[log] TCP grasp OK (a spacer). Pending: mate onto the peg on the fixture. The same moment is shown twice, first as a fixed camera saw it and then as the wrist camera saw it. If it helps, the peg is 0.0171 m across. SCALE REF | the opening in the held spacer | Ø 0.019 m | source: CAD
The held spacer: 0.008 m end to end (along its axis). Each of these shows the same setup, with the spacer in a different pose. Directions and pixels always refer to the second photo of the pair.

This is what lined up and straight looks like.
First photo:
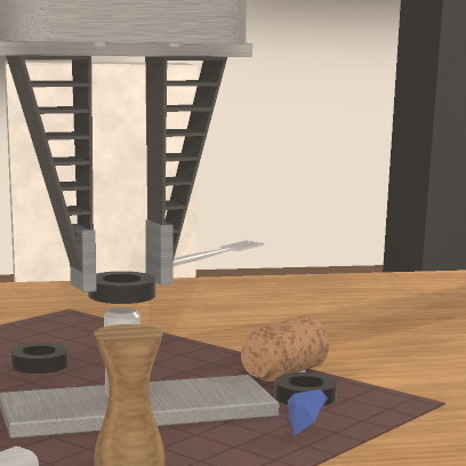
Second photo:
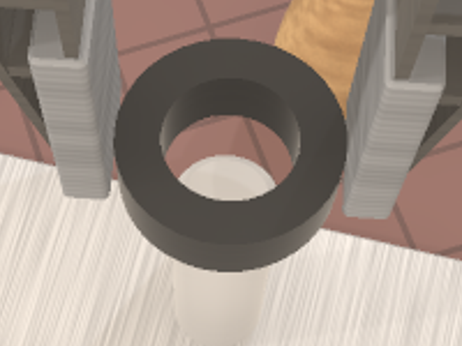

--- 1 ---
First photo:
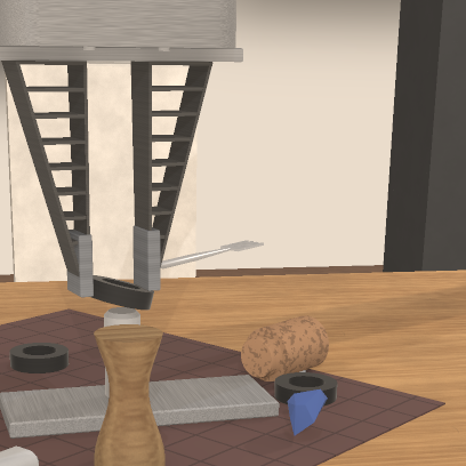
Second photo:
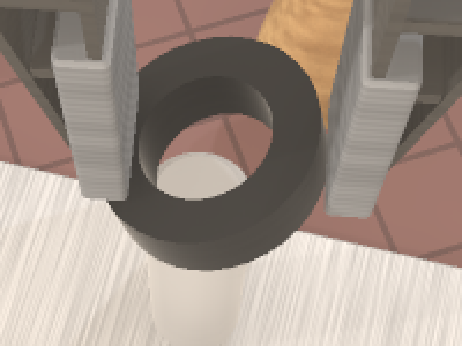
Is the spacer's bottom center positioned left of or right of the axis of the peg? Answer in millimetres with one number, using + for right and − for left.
2.9
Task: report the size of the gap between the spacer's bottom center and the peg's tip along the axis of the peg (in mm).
5.0 mm

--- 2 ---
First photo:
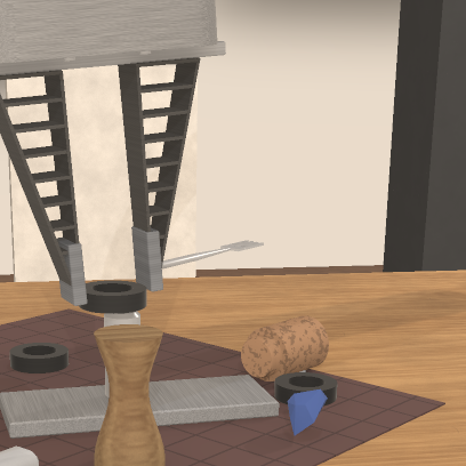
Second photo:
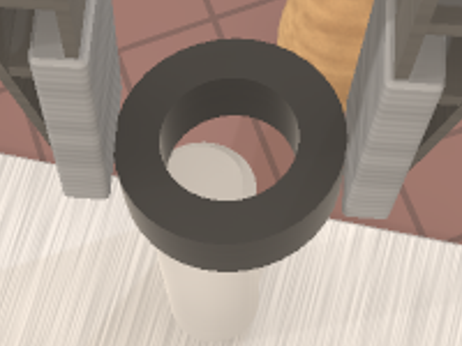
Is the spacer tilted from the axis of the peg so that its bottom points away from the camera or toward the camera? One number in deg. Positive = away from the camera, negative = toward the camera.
0
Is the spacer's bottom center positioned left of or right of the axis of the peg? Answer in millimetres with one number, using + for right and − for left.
4.9
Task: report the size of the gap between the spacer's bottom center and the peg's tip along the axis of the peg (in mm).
3.0 mm

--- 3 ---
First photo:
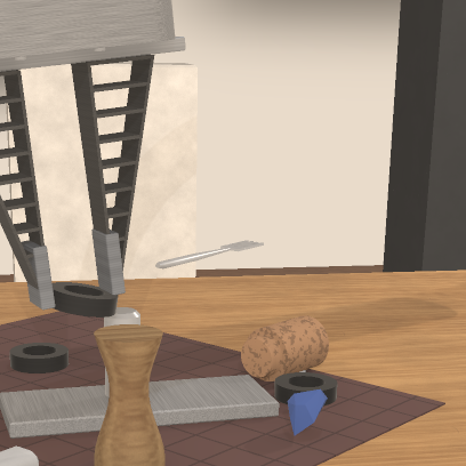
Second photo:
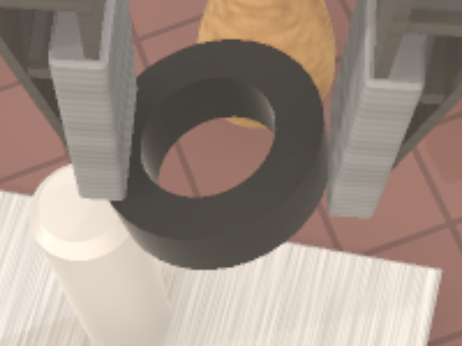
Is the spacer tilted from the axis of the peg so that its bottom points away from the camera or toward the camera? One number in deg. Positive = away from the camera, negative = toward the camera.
-4
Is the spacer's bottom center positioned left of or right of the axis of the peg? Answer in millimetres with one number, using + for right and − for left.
21.2
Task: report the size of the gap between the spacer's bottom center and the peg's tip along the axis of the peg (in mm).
3.8 mm

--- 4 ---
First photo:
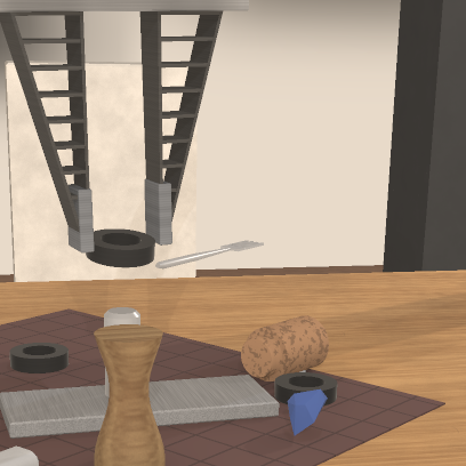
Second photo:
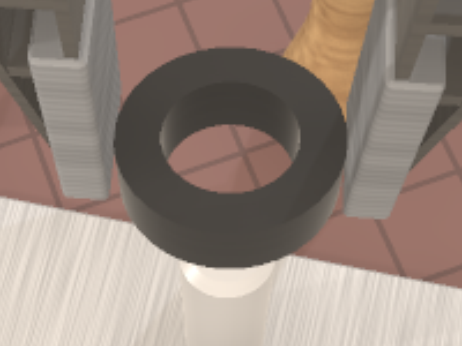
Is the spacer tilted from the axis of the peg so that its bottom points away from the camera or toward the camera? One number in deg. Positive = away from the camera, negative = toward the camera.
-8
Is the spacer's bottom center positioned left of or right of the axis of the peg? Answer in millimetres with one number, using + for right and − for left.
0.0
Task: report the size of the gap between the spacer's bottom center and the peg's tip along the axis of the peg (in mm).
25.4 mm
